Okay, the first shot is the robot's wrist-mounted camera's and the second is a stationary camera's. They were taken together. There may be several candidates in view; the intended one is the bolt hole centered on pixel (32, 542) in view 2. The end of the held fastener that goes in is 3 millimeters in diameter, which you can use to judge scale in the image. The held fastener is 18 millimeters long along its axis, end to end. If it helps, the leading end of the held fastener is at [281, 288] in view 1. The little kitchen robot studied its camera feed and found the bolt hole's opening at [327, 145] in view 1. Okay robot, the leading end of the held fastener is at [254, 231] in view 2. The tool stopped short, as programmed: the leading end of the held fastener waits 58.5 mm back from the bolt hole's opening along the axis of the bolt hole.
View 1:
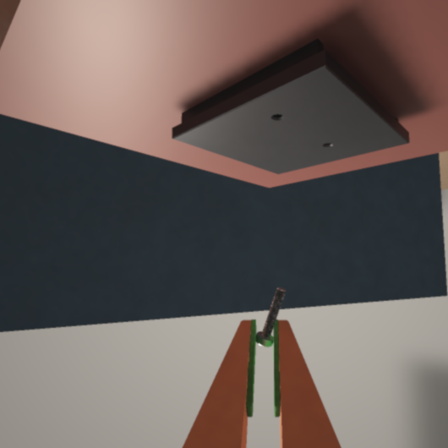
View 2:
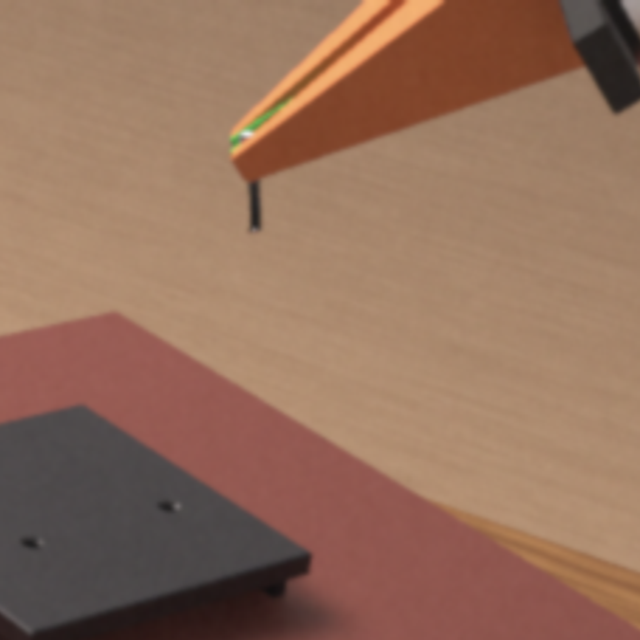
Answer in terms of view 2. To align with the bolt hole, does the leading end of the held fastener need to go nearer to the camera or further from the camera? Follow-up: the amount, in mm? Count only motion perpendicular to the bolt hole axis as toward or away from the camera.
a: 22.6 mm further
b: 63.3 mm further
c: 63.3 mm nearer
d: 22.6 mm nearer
d

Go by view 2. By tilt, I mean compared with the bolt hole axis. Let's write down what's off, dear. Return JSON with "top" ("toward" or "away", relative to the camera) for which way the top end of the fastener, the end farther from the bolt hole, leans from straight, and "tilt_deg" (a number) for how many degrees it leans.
{"top": "away", "tilt_deg": 18}

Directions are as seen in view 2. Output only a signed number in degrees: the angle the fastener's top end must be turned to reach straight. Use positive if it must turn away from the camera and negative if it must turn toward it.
-18
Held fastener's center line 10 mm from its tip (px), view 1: [271, 319]
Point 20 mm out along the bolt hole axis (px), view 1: [328, 190]
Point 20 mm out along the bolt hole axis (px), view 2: [44, 447]
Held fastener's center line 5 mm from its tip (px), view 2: [254, 203]
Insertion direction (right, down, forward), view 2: [-0.08, 0.82, 0.56]
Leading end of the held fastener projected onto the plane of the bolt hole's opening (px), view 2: [207, 513]
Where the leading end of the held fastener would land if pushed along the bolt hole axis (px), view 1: [280, 106]
